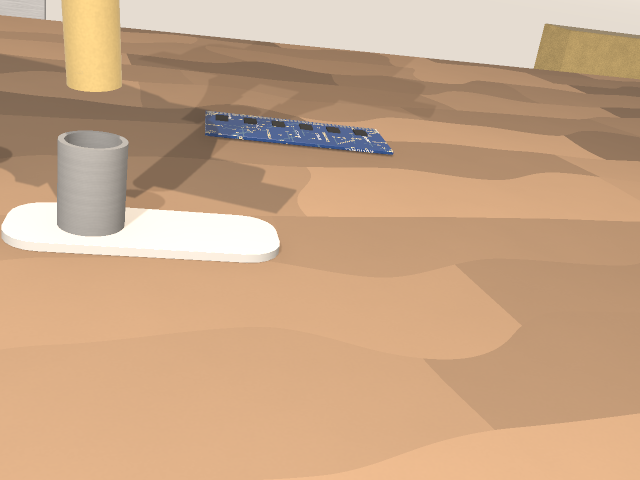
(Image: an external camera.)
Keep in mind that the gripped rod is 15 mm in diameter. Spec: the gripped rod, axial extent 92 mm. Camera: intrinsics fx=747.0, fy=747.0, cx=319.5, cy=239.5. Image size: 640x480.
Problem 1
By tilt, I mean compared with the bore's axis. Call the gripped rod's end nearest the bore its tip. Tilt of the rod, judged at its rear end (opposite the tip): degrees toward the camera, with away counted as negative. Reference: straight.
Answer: 3°
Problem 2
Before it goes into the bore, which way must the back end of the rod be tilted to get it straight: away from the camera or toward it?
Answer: The back end must be tilted 3° away from the camera.
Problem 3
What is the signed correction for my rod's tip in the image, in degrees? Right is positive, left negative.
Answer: -4°
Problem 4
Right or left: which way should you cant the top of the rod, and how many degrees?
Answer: Right, 4 degrees
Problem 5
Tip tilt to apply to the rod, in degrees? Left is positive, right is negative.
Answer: +4°
